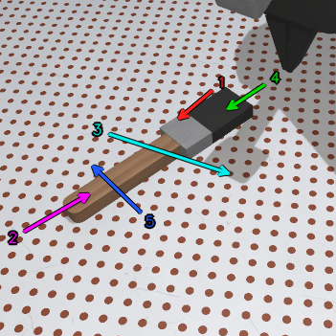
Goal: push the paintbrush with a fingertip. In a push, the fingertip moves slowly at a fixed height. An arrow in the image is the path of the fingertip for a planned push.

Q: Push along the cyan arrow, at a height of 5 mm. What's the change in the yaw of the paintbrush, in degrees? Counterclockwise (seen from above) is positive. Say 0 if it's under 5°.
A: 46
